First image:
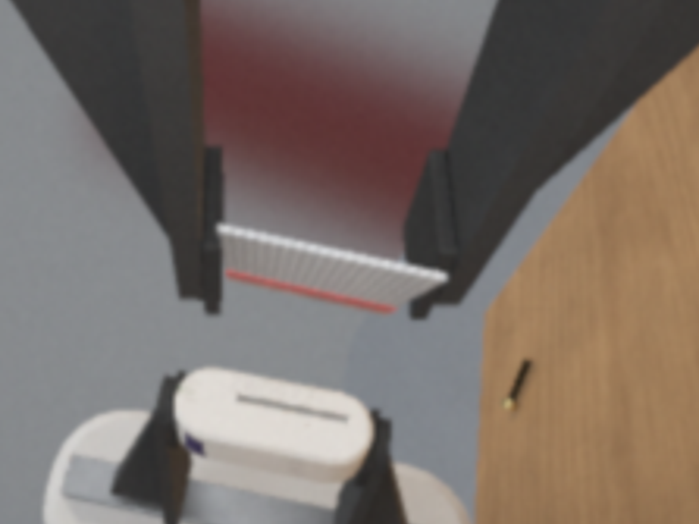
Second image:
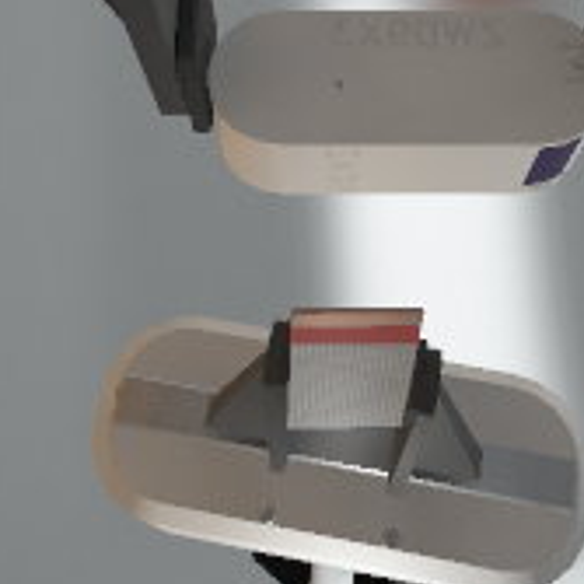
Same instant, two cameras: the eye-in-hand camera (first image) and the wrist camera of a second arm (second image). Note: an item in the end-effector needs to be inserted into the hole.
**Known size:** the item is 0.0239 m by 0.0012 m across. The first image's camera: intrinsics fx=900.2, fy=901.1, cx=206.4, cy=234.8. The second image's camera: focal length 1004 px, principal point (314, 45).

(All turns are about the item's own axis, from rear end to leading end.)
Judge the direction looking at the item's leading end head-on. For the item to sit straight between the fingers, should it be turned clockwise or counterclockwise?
clockwise
